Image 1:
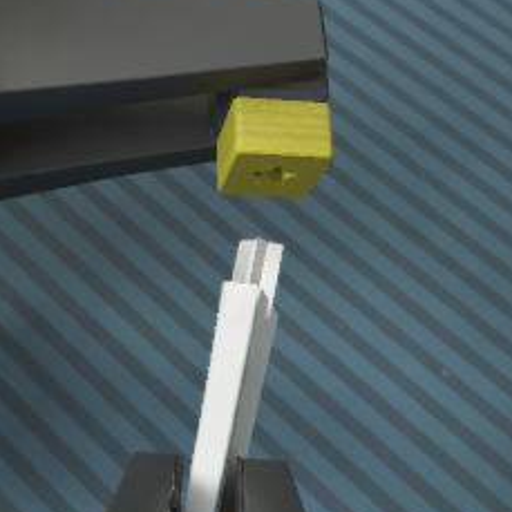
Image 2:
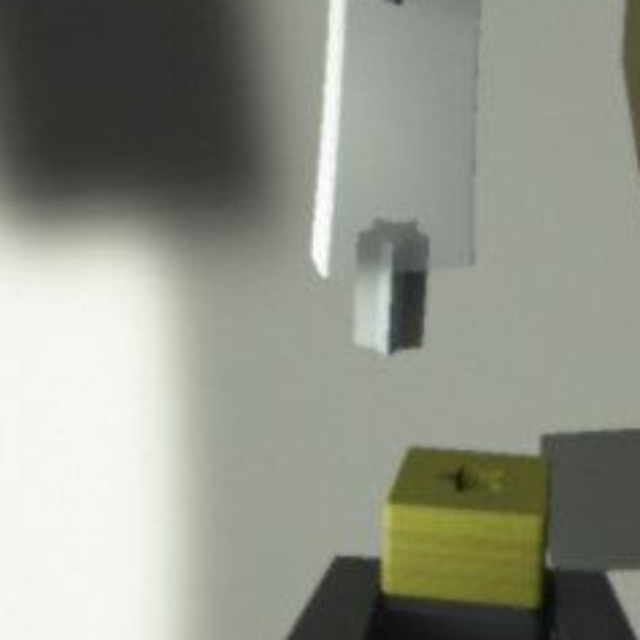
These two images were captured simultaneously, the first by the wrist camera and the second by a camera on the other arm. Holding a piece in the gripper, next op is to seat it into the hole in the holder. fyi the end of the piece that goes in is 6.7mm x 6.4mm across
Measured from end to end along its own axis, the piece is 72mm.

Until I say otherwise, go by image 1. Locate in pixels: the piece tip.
x=262, y=245
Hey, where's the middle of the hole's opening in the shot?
x=273, y=176
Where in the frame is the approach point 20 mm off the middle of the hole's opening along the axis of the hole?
x=278, y=289
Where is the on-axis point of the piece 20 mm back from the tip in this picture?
x=237, y=371
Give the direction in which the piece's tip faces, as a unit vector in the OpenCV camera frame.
[0.22, -0.93, 0.28]
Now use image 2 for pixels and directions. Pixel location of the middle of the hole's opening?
x=472, y=478
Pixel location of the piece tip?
x=388, y=341
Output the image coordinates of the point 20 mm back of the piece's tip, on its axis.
x=398, y=145
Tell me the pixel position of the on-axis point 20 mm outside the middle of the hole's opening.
x=479, y=295
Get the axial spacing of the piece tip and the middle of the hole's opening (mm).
16
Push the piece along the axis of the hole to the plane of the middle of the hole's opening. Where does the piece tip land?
x=386, y=489
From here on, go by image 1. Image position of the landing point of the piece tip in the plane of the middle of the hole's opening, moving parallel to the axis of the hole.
x=259, y=151
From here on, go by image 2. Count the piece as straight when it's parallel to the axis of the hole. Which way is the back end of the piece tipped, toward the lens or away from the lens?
Toward the lens
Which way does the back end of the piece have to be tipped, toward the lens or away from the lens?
Away from the lens
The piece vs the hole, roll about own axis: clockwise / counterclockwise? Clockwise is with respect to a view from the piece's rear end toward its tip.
Counterclockwise
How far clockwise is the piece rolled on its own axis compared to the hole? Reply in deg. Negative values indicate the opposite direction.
-25
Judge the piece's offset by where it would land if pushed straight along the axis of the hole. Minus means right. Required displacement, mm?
-9 mm
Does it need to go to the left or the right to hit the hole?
right
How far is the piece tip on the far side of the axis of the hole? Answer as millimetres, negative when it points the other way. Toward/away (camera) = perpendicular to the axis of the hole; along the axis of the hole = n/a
-3
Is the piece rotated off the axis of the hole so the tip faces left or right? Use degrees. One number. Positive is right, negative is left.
-2
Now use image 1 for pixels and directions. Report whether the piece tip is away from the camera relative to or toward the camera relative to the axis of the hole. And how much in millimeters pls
9 mm toward
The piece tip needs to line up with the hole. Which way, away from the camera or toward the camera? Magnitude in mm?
9 mm away
